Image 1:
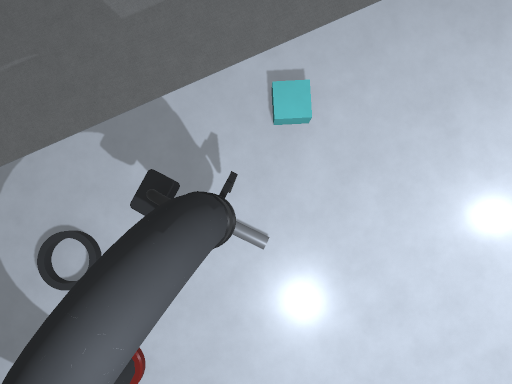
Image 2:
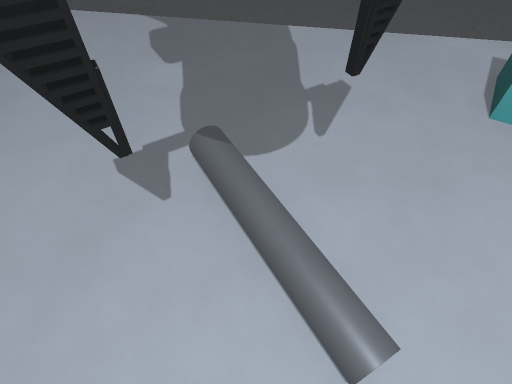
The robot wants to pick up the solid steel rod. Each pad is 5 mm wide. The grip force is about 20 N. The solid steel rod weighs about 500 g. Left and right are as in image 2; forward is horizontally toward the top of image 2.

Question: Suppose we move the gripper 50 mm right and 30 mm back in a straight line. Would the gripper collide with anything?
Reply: No.
